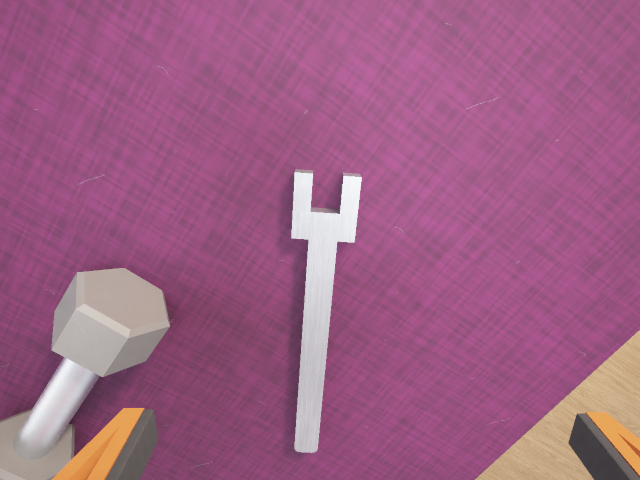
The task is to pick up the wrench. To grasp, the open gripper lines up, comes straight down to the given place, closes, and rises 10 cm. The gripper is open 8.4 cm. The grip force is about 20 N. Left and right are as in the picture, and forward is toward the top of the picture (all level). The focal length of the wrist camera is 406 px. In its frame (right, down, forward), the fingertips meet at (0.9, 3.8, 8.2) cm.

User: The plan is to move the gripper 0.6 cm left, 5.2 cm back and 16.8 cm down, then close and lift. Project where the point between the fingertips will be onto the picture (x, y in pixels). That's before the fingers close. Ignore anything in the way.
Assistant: (323, 285)

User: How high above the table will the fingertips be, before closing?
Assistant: 0.5 cm

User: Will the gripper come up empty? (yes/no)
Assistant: no

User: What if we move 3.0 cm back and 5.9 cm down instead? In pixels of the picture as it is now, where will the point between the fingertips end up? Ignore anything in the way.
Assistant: (344, 365)

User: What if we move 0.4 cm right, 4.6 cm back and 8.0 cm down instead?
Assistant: (349, 364)

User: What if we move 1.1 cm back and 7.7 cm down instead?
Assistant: (342, 294)

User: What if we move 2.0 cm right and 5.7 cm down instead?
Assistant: (407, 293)
